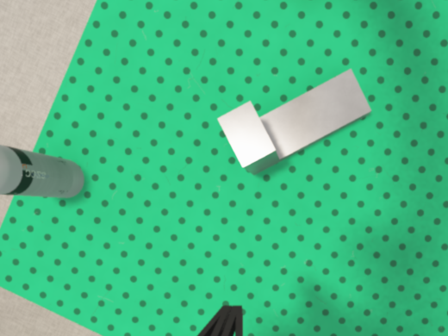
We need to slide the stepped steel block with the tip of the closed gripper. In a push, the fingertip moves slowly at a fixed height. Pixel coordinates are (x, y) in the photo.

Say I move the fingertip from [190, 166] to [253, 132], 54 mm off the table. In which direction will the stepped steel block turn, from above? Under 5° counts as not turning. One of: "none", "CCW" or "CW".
none
